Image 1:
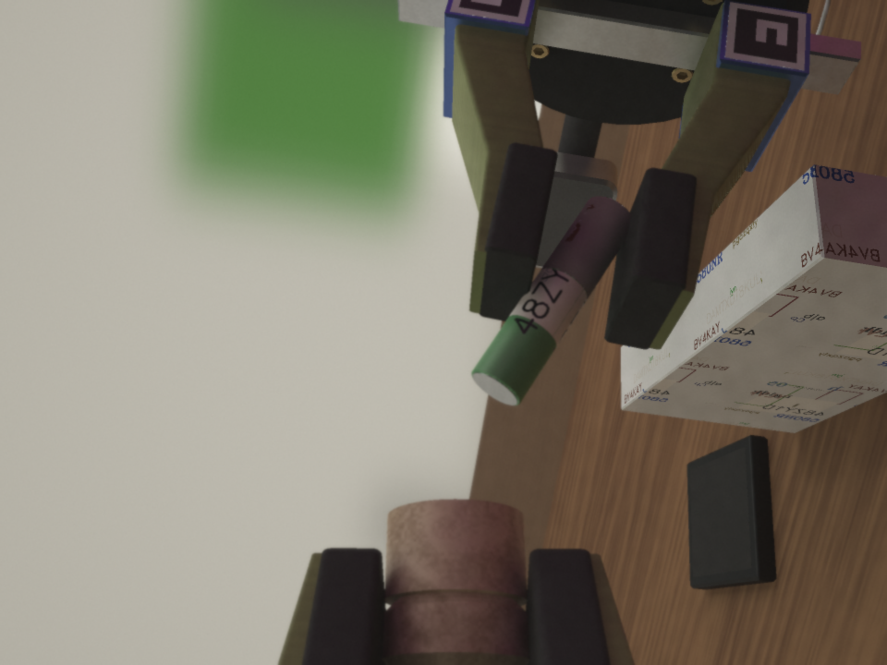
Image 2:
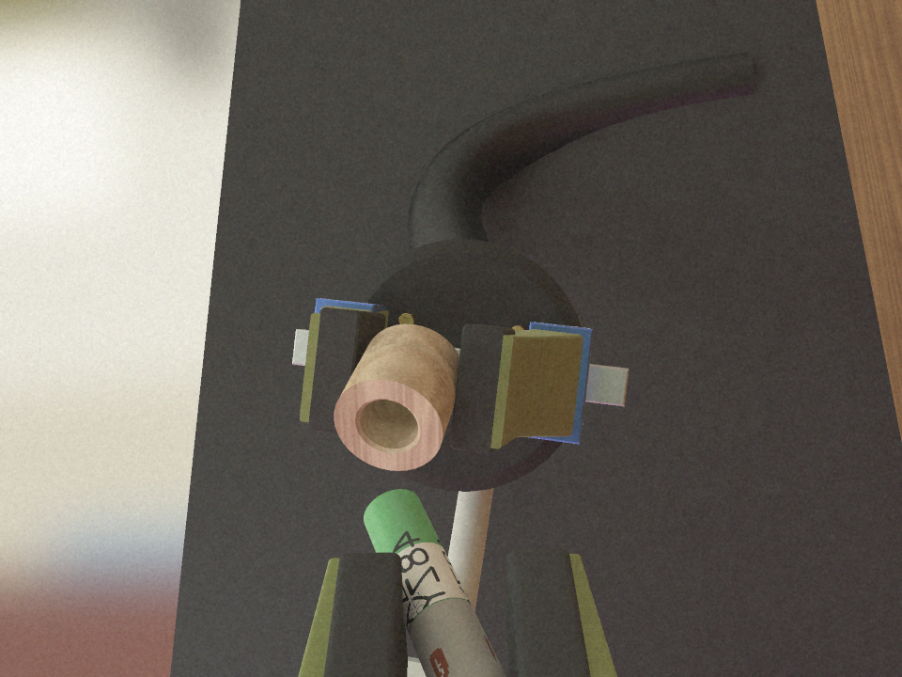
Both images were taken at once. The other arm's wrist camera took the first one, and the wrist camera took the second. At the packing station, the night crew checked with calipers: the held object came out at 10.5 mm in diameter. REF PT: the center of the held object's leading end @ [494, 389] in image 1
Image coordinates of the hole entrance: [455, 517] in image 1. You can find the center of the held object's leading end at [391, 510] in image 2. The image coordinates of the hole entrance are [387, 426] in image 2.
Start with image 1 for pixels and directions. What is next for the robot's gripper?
Swing the held object's rear end 33° left and 3° farther from the camera, pivoting on its leading end. Move the held object 7.1 mm left. Then push it straight in.
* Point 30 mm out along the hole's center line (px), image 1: [455, 355]
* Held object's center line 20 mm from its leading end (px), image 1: [550, 305]
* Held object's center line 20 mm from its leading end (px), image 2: [430, 597]
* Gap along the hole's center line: 23.3 mm
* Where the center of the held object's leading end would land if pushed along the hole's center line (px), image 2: [421, 430]
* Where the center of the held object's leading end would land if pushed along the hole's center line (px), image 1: [497, 518]
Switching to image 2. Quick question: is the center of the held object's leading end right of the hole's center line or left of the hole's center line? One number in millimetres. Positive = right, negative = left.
6.7
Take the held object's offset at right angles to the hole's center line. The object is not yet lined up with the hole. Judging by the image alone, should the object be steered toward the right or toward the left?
Toward the left
